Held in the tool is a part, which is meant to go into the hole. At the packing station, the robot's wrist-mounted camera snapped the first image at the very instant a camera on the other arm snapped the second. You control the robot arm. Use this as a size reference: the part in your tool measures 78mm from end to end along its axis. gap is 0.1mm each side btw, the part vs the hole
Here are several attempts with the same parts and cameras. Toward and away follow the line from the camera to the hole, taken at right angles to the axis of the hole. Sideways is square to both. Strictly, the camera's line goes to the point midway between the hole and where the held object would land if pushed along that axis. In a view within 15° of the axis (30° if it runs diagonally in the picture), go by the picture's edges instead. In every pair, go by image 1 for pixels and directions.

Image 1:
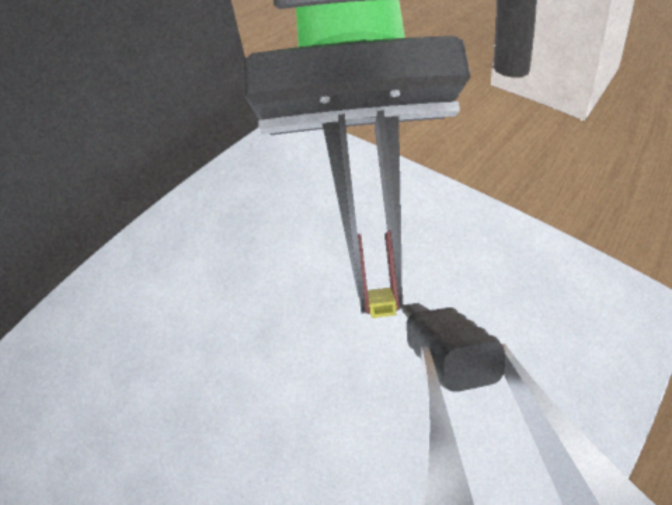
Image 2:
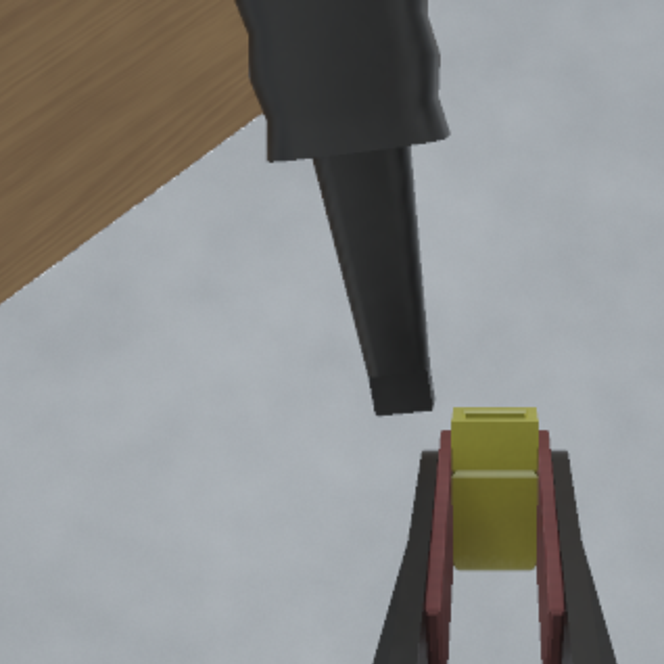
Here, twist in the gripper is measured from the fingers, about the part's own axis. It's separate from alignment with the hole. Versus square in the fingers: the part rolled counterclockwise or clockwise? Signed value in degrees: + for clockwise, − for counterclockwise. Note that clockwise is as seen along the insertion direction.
-4
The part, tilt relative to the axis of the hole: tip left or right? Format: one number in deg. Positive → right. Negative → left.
-8
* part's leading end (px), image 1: [410, 307]
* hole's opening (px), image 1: [383, 309]
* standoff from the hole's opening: 0.7 mm

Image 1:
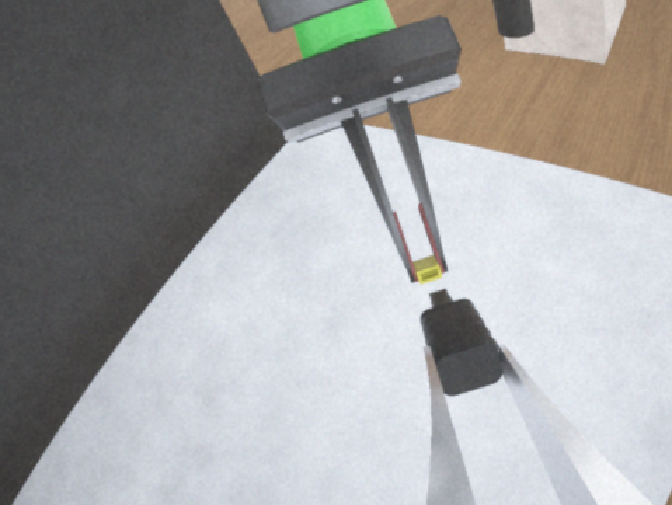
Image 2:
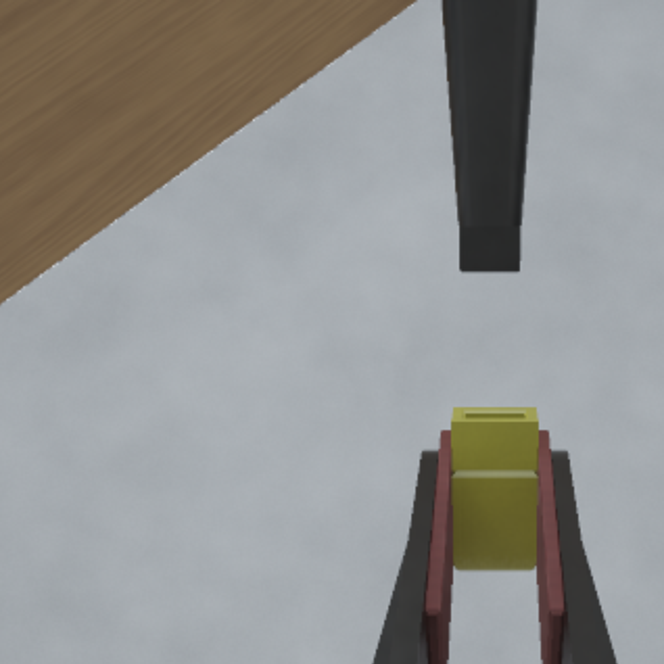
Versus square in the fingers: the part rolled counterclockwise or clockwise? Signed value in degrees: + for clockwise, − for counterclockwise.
-17
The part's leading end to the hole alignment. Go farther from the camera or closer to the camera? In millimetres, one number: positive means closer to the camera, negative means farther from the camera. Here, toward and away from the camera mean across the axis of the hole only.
4.2
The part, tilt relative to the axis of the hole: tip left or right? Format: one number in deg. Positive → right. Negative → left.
0
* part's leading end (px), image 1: [438, 293]
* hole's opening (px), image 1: [429, 275]
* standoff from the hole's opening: 19.9 mm

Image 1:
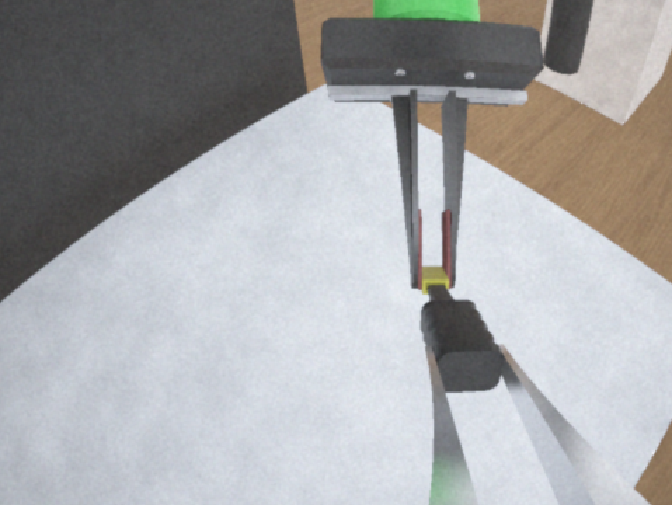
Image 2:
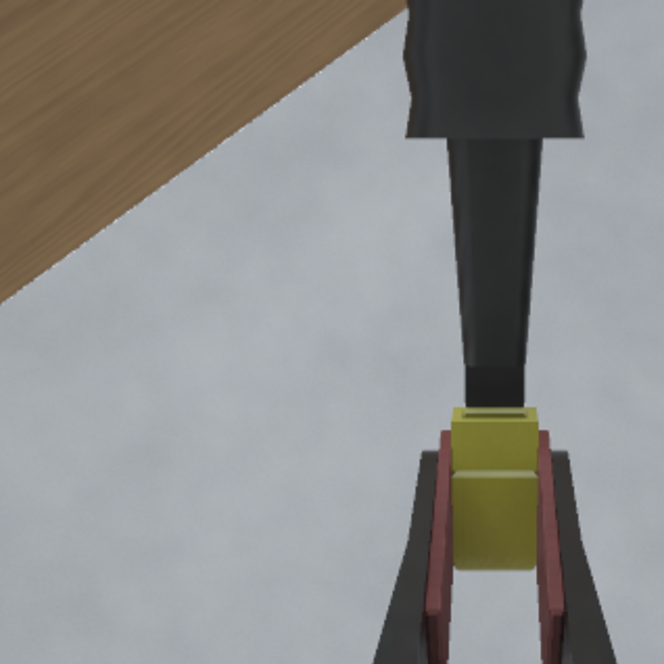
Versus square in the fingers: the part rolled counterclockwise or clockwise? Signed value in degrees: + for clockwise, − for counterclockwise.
0
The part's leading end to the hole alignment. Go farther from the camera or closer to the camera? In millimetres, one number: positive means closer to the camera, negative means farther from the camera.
0.0
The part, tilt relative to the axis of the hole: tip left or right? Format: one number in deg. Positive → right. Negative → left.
0
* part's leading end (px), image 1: [436, 288]
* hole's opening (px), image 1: [435, 287]
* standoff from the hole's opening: 1.4 mm
